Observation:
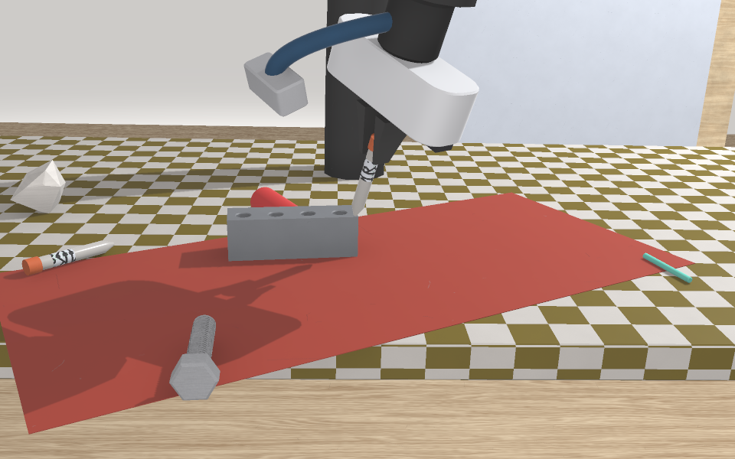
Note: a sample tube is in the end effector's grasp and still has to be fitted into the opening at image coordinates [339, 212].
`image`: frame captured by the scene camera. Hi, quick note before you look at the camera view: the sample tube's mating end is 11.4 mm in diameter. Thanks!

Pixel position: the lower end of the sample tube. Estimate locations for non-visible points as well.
(355, 215)
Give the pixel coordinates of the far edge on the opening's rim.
(339, 210)
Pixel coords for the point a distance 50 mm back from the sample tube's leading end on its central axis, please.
(369, 167)
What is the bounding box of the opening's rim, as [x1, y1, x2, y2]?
[332, 210, 346, 214]
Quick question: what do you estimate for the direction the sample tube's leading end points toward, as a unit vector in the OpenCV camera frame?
[-0.26, 0.79, 0.56]
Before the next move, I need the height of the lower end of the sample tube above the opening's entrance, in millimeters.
2.4 mm
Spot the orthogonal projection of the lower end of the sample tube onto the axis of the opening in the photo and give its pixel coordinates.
(339, 209)
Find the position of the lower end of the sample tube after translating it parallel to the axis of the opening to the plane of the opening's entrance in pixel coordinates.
(354, 217)
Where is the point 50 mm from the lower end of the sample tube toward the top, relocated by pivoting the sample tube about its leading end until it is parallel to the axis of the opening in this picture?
(356, 159)
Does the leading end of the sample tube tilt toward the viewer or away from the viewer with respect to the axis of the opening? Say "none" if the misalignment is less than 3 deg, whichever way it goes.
away
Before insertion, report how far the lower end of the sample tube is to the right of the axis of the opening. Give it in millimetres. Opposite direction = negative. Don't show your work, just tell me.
+14.0
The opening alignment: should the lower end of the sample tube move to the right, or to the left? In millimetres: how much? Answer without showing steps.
left, 14.0 mm
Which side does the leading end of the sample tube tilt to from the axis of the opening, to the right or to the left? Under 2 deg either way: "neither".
left
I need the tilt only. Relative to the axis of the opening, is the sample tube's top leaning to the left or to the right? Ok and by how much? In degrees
right, 13 deg
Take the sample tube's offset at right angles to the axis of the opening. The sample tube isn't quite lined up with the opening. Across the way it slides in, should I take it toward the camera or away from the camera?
away
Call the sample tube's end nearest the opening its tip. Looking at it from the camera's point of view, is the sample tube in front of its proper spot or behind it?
front
